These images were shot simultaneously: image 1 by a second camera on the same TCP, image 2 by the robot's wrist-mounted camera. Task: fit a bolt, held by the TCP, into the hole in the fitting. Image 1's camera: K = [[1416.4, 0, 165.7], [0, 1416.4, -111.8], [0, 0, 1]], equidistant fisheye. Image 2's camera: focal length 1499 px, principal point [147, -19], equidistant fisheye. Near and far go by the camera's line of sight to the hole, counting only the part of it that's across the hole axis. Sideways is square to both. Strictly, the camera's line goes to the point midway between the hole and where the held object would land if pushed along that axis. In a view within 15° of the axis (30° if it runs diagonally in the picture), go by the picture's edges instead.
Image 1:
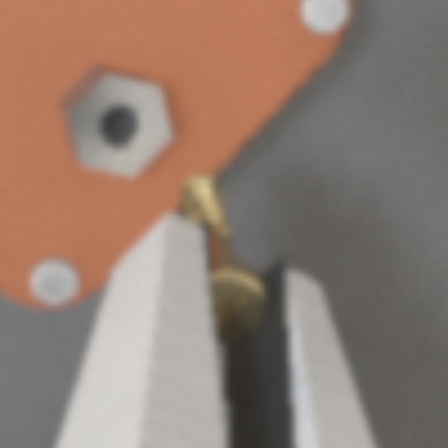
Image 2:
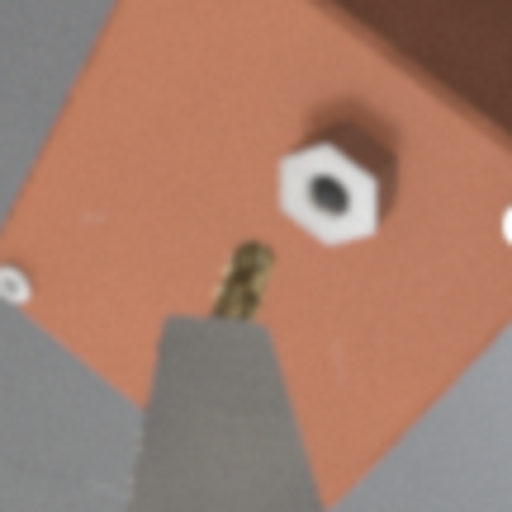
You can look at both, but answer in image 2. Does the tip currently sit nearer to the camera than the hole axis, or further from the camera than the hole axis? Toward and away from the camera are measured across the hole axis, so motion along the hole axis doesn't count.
Nearer
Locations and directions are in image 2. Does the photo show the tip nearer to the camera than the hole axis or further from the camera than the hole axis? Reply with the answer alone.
Nearer
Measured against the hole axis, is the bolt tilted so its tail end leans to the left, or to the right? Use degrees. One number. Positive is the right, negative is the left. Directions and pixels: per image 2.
16
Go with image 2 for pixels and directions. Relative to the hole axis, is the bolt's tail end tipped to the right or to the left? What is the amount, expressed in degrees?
16 degrees right
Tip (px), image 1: [200, 191]
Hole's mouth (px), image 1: [120, 126]
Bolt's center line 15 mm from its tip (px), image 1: [215, 272]
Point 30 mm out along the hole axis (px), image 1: [201, 210]
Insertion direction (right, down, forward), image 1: [-0.27, -0.09, 0.96]
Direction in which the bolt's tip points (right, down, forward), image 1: [-0.07, -0.28, 0.96]
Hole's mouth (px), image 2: [327, 196]
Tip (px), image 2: [254, 254]
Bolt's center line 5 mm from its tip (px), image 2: [241, 292]
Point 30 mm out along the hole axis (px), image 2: [174, 366]
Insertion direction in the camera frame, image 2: [0.52, -0.39, 0.76]
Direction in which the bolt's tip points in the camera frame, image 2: [0.29, -0.53, 0.80]
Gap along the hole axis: 17.4 mm
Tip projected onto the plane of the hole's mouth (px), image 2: [338, 162]
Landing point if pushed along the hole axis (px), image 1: [154, 145]
